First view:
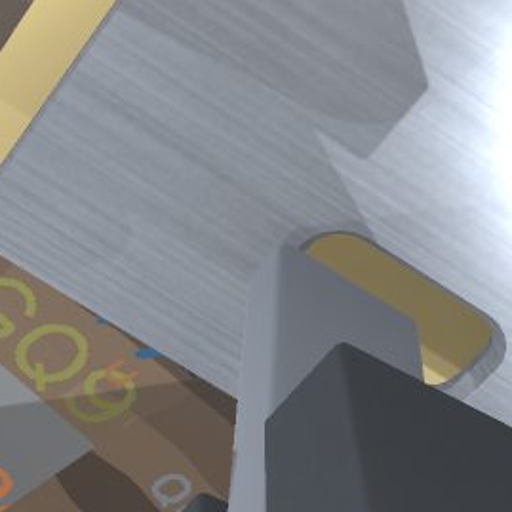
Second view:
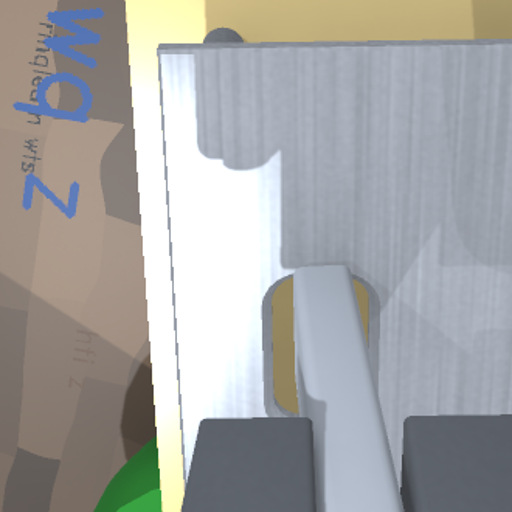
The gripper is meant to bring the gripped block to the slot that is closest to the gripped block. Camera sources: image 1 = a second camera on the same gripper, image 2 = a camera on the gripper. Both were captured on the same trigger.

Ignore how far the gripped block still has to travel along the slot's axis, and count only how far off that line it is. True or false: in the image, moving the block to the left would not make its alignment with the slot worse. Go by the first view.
False
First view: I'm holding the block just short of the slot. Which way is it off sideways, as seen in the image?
Left.
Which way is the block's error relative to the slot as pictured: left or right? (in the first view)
Left
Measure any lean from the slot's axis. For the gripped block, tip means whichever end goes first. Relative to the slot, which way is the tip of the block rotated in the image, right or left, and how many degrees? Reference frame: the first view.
Left, 2 degrees
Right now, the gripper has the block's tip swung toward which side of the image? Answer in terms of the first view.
Left
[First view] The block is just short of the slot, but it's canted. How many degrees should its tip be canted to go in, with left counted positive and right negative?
-2°
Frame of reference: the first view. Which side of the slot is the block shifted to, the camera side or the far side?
The camera side, 3 mm.
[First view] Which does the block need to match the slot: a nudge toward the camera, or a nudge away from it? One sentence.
It needs a nudge away from the camera.
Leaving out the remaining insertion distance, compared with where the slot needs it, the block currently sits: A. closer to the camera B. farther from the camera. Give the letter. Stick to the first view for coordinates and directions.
A
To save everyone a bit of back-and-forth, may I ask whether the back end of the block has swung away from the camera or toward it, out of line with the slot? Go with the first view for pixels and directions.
Toward
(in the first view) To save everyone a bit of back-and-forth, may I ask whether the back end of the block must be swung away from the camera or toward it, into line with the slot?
Away
